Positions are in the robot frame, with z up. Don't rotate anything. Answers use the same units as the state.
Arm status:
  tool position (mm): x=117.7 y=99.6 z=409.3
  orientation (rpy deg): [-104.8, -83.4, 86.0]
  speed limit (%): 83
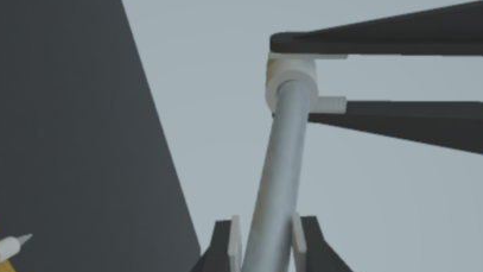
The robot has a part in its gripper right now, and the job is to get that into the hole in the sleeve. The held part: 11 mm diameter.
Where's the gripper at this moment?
x=117.7 y=99.6 z=409.3
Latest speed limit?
83%
